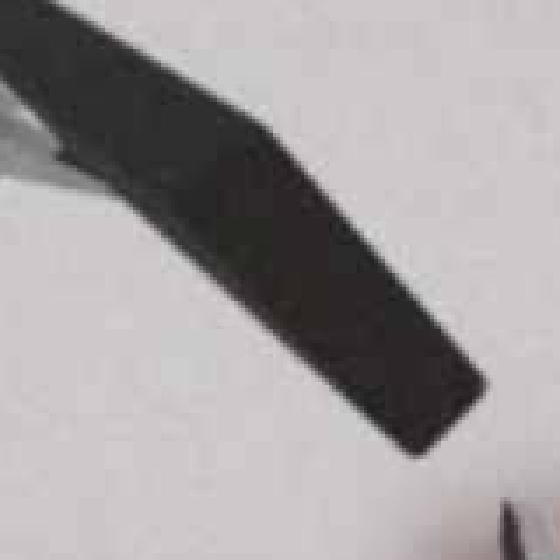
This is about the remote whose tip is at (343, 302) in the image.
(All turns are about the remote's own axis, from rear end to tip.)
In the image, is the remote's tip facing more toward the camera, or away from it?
Toward
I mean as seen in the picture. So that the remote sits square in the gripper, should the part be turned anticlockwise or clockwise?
Clockwise
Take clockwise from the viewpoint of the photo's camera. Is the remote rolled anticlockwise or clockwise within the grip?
Anticlockwise
